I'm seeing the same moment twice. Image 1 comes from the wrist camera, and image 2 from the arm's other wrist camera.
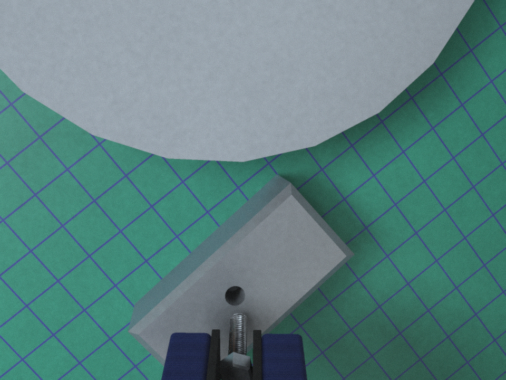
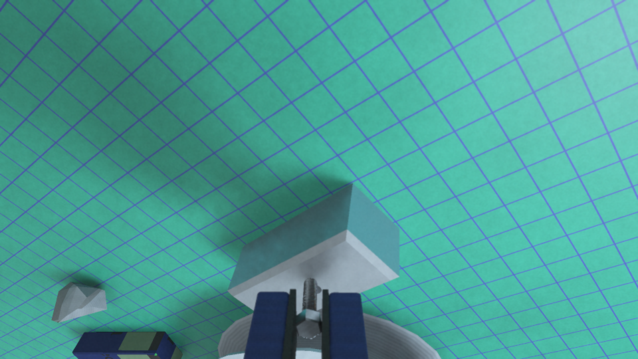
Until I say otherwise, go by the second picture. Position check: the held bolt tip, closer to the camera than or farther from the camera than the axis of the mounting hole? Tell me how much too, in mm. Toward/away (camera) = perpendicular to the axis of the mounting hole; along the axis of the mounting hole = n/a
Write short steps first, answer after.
The second picture: tip at [310, 283], mounting hole at [313, 289]
The first picture: tip at [238, 319], mounting hole at [235, 295]
Let g be the gap along the axis, d the offset away from the second picture's camera, and s the offset to the right in the second picture
s ≈ -1.3 mm
In the second picture it looks -1.6 mm out along the axis: 0.82 g + 0.58 d = -1.6
In the first picture it looks 5.4 mm out along the axis: 0.33 g - 0.87 d - 0.37 s = 5.4
Solving: g = 1.6 mm, d = -5.0 mm
Answer: Closer, 5.0 mm
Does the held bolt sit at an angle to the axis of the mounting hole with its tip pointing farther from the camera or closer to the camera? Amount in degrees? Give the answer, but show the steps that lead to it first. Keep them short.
Tip at [310, 283]
10 mm back along its center line: [309, 305]
If it were straight, that would be at [304, 312]
The difference has a component of 6.1 px closer to the camera
At about 2.07 px/mm, that's 6.1 / 2.07 = 2.9 mm
Its tail end leans asin(2.9 / 10) = 17° that way, so its tip points farther from the camera
Answer: Farther, 17 deg
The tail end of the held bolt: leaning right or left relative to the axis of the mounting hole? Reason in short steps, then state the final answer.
Tip at [310, 283]
10 mm back along its center line: [309, 305]
If it were straight, that would be at [304, 312]
The difference has a component of 3.3 px right
At about 3.66 px/mm, that's 3.3 / 3.66 = 0.9 mm
Its tail end leans asin(0.9 / 10) = 5° that way, so its tip points left
Answer: Right
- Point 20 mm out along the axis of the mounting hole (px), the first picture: [244, 328]
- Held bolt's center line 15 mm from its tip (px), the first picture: [236, 364]
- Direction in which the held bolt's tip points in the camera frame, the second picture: [0.00, -0.40, 0.92]
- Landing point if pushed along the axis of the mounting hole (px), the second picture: [311, 278]
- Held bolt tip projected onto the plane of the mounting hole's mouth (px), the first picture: [238, 317]
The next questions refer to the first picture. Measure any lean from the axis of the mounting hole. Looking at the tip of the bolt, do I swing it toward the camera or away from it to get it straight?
Away
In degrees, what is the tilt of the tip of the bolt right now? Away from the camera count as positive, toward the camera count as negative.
-14°
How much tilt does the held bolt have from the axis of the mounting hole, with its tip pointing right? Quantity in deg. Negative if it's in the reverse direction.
+11
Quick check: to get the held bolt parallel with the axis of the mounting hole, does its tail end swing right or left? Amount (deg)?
Right, 11 deg
